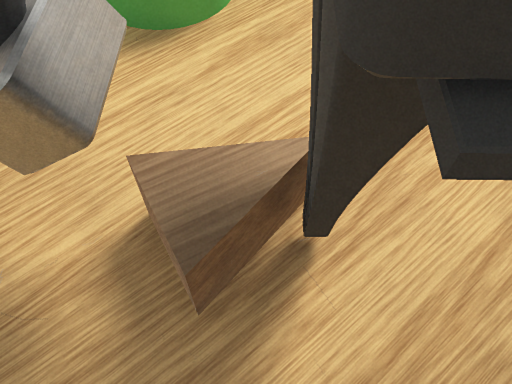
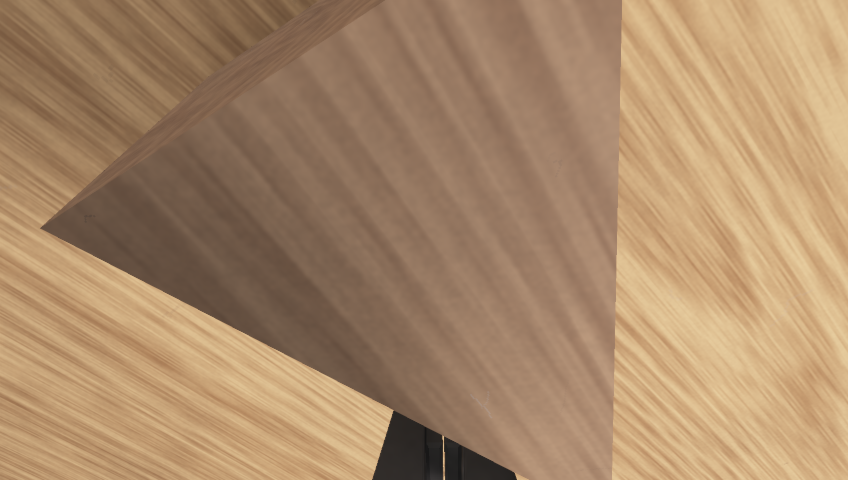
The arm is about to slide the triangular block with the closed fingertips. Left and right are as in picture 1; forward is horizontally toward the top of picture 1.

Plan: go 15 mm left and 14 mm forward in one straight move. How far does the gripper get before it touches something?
About 3 mm
